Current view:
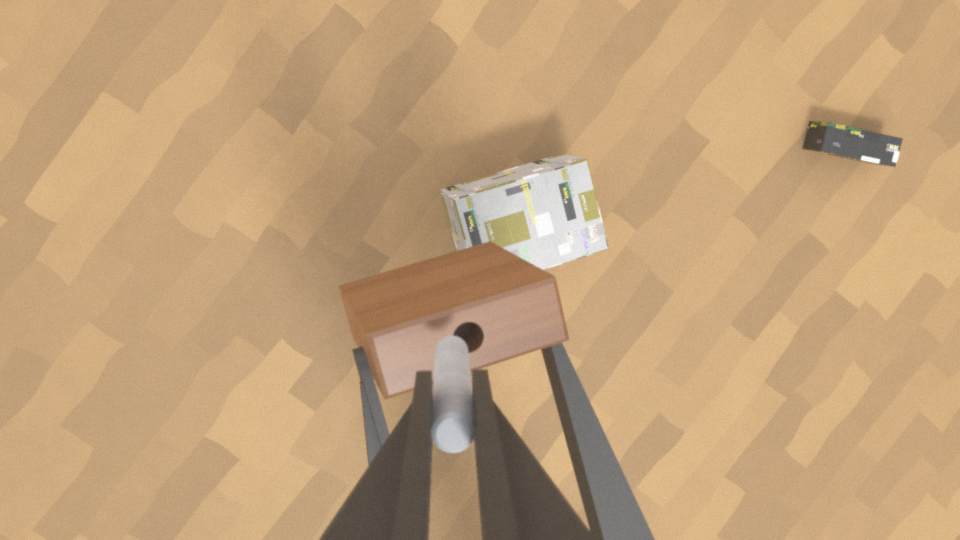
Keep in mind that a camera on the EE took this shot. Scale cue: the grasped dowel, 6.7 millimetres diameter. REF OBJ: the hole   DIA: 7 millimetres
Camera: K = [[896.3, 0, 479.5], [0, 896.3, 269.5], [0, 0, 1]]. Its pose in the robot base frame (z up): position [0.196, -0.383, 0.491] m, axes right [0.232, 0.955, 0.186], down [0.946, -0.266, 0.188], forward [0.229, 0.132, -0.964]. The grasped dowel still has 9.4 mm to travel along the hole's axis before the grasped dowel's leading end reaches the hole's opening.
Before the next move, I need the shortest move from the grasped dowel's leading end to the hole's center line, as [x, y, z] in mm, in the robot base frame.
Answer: [1.5, 5.8, -0.5]

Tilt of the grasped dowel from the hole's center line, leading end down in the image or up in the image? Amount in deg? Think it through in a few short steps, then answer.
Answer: Leading end at x=451, y=350
30 mm back along its center line: x=452, y=397
If it were straight, that would be at x=492, y=396
The difference has a component of 0.1 px up in the image
At about 5.54 px/mm, that's 0.1 / 5.54 = 0.0 mm
Its tail end leans asin(0.0 / 30) = 0° that way
Answer: 0°

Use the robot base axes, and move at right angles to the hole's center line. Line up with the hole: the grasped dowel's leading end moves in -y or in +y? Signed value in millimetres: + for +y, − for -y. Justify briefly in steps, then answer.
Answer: Move right ≈ 6.0 mm, along [0.24, 0.97, -0.08]
Move down in the image ≈ 0.1 mm, along [0.97, -0.24, 0.01]
y: 6.0 × 0.97 + 0.1 × -0.24 = 5.8 mm
Answer: 5.8

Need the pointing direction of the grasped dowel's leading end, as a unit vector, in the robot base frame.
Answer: [0.04, 0.14, -0.99]

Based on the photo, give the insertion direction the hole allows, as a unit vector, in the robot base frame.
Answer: [-0.01, -0.08, -1.00]
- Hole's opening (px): x=468, y=337
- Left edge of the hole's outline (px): x=452, y=338
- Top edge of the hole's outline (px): x=468, y=321
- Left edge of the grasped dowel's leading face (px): x=438, y=350
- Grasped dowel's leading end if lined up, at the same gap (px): x=479, y=348
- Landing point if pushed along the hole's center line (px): x=441, y=338
